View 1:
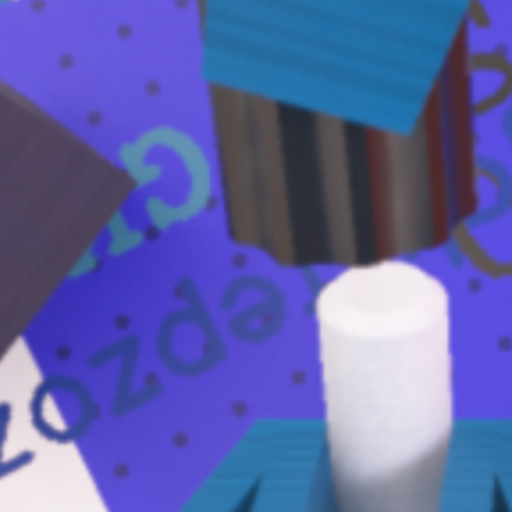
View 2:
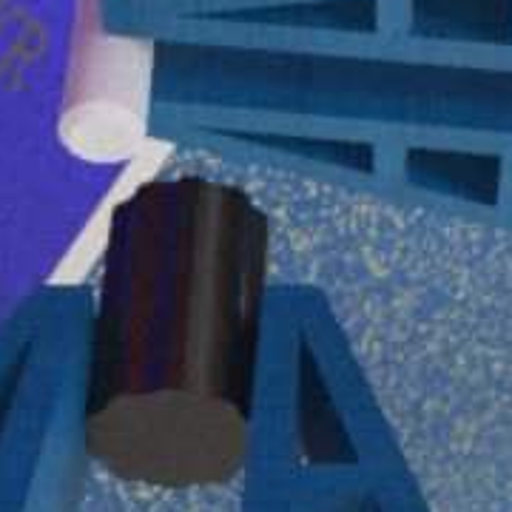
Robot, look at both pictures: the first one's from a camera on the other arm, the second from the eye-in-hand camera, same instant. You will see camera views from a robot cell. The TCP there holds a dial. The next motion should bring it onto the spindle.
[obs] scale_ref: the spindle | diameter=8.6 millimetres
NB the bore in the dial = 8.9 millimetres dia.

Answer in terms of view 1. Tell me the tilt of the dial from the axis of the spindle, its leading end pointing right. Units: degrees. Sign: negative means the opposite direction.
+1
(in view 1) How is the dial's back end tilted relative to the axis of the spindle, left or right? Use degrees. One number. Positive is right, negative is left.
-1
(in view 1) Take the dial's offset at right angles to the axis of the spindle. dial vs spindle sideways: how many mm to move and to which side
2 mm, right
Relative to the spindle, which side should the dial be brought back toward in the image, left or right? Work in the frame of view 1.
Right
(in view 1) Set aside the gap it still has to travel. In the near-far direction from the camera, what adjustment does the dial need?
Move it farther from the camera.
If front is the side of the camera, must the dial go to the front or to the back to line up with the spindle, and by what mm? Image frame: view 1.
To the back, 9 mm.
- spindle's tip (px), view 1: [381, 287]
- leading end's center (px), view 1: [351, 204]
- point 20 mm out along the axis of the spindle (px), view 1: [362, 11]
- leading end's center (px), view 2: [190, 229]
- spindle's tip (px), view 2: [101, 140]
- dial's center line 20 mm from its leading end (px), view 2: [175, 407]
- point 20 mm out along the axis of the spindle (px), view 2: [82, 297]
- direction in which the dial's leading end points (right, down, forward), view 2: [0.01, -0.73, 0.68]
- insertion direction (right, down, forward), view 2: [0.00, -0.72, 0.70]
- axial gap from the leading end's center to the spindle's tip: 12 mm
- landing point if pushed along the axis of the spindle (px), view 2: [196, 141]
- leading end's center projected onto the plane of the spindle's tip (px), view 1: [363, 367]
